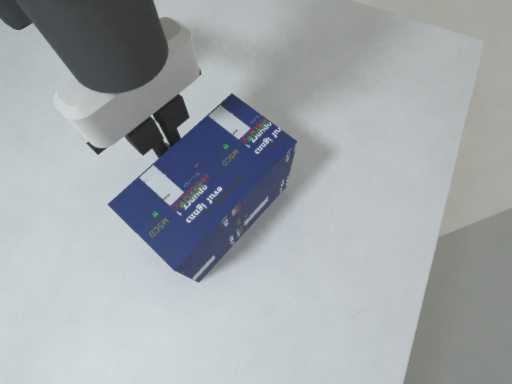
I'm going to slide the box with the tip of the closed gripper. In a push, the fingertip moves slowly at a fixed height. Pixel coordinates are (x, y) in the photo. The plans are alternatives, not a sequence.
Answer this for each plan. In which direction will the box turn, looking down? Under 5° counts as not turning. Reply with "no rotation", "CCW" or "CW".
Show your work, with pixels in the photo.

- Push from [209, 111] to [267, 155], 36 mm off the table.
Center of mass: [214, 194]
Looking along the push, its line passes 65 mm left of the center of mass.
Pushing on the left turns it clockwise.
Answer: CW

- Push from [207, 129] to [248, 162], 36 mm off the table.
Center of mass: [214, 194]
Looking along the push, its line passes 48 mm left of the center of mass.
Pushing on the left turns it clockwise.
Answer: CW
